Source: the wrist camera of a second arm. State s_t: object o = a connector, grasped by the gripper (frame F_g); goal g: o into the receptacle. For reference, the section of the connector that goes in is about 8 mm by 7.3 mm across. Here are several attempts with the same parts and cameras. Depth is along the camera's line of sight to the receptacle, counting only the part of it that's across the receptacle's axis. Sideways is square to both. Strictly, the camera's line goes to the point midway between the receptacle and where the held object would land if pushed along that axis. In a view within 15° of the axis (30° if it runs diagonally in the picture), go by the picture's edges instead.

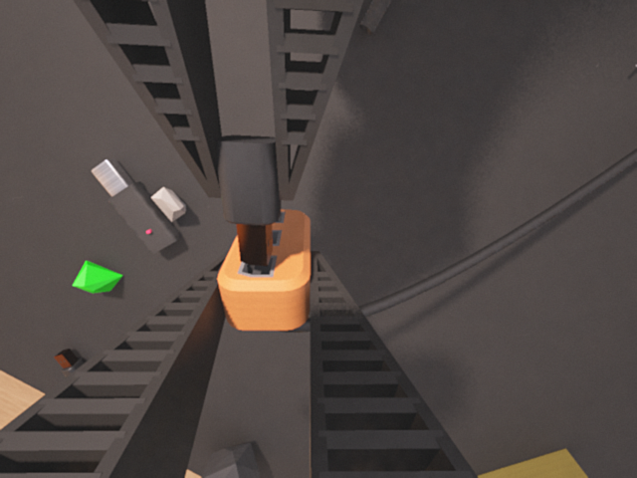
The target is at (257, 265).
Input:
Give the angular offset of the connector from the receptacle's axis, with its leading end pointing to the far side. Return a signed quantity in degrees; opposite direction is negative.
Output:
-1
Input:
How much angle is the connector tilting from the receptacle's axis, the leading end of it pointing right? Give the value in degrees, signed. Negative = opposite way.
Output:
-2
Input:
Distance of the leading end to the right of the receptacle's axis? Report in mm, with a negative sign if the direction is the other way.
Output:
0.0
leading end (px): (256, 257)
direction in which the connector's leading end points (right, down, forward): [-0.04, 0.87, 0.49]

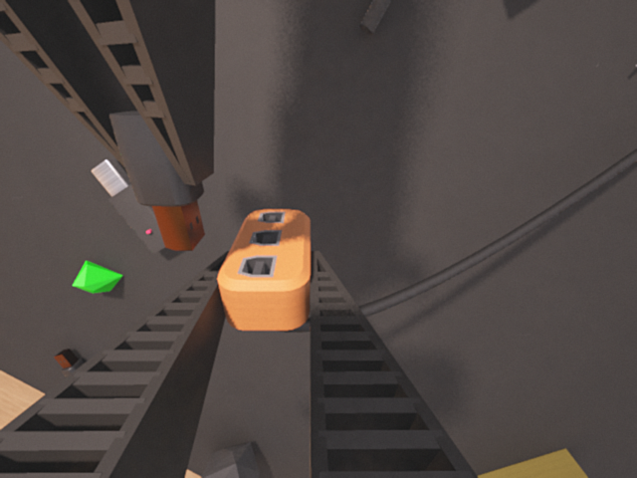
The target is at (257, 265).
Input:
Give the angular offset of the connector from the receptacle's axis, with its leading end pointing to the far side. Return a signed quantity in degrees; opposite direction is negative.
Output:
0
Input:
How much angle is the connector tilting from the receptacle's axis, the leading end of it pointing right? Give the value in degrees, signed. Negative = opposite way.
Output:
0
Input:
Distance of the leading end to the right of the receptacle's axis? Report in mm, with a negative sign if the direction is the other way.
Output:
-16.7
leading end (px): (185, 242)
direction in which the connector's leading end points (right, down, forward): [-0.01, 0.86, 0.51]

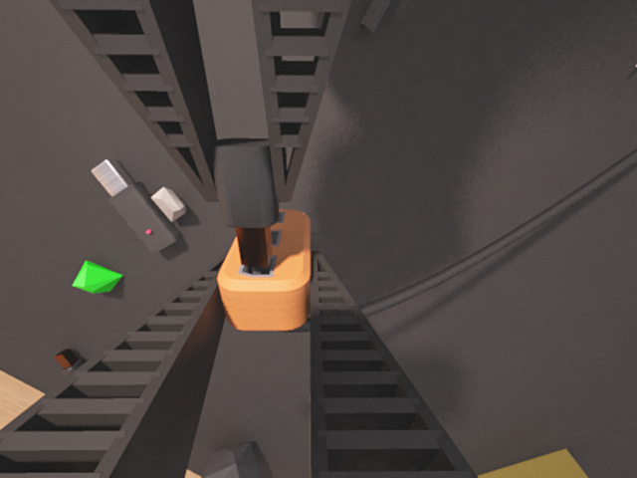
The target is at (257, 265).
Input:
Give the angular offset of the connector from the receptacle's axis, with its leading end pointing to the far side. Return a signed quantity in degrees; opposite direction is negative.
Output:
0
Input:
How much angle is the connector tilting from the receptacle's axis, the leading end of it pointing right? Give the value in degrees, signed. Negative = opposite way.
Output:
0
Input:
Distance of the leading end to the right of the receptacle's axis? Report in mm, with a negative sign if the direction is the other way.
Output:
0.0
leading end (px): (257, 259)
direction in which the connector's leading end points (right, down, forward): [-0.01, 0.86, 0.51]

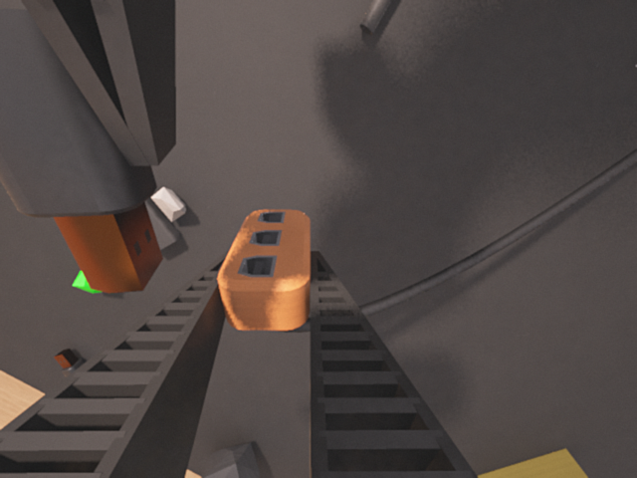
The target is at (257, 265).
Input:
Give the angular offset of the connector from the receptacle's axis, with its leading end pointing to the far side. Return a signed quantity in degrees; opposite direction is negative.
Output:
0
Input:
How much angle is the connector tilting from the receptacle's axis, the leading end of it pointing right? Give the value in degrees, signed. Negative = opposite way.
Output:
-1
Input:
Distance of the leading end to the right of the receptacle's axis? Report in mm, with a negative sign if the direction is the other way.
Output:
-23.1
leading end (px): (128, 276)
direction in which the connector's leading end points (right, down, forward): [-0.01, 0.86, 0.51]

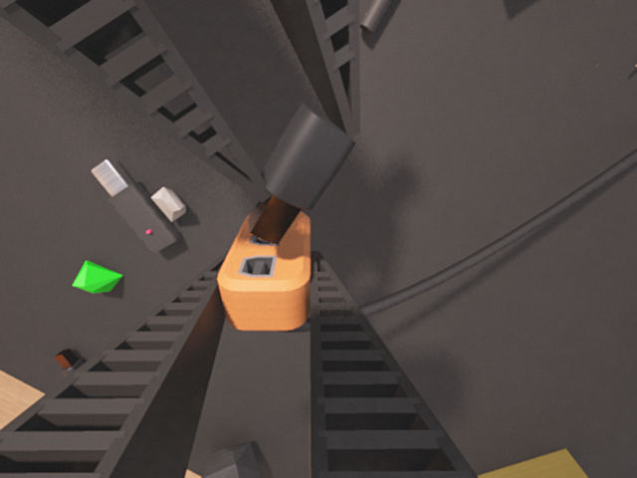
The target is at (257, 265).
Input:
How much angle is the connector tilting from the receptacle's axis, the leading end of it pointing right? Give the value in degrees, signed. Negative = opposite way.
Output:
-32
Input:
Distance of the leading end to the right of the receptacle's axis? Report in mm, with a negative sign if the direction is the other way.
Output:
+2.0
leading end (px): (261, 231)
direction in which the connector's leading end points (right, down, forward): [-0.54, 0.72, 0.43]

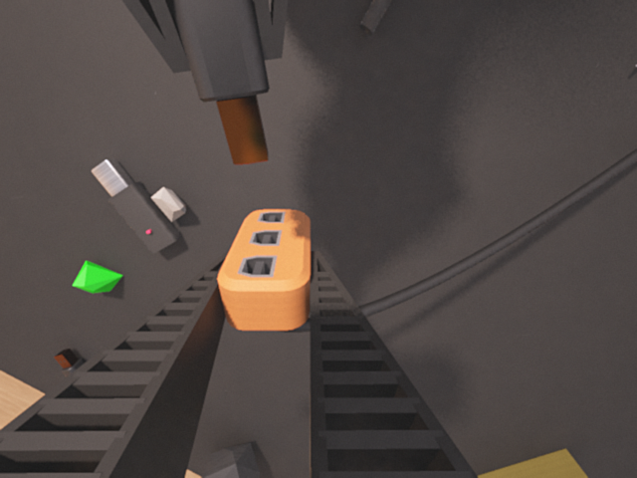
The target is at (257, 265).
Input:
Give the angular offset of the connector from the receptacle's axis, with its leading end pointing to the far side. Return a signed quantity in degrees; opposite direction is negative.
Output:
0
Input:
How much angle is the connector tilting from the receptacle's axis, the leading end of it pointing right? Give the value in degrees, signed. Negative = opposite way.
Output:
+8
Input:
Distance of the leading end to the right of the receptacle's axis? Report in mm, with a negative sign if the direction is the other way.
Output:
+1.4
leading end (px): (251, 159)
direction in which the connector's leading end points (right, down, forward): [0.12, 0.83, 0.54]

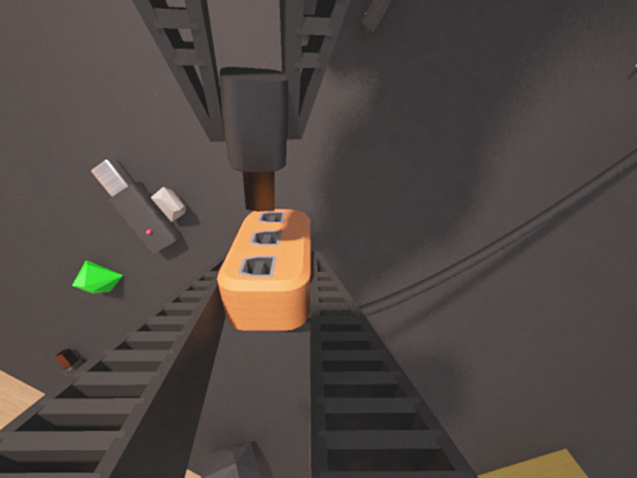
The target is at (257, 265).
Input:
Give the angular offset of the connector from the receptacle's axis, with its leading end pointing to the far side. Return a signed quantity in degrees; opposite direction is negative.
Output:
+13
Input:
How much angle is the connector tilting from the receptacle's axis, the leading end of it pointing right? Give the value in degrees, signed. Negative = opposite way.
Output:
-2
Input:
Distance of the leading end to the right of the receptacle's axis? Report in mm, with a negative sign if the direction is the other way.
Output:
+2.2
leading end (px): (259, 203)
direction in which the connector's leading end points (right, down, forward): [-0.09, 0.72, 0.69]

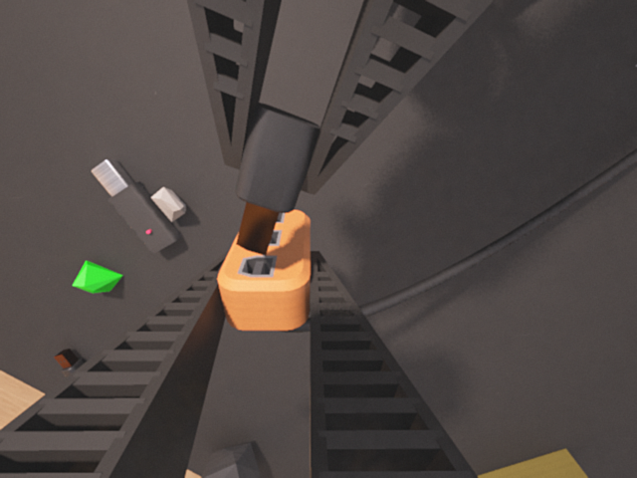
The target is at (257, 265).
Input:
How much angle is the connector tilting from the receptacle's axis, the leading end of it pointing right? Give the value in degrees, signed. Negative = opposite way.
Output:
-19
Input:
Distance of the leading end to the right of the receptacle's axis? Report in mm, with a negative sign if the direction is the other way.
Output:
-0.5
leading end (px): (253, 243)
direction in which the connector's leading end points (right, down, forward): [-0.33, 0.82, 0.47]
